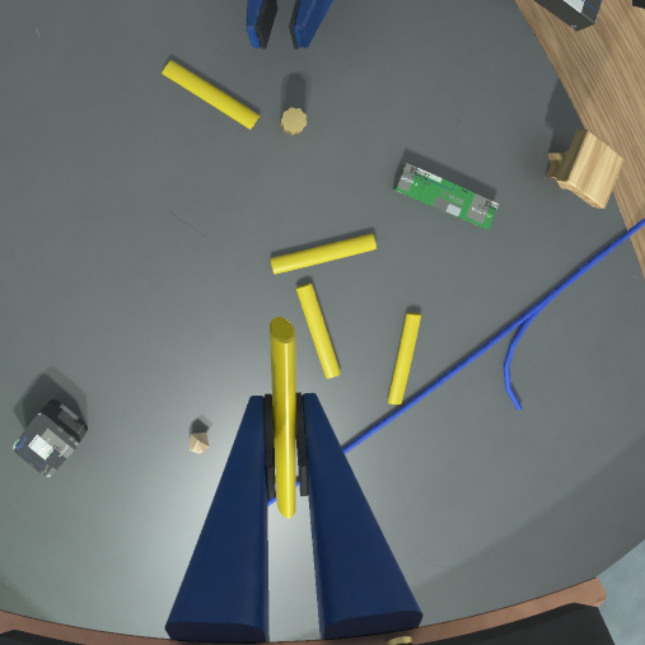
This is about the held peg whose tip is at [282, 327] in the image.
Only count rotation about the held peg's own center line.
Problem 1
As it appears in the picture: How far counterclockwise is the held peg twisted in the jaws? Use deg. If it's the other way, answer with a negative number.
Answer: 11

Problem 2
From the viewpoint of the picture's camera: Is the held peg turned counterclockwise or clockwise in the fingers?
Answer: Counterclockwise
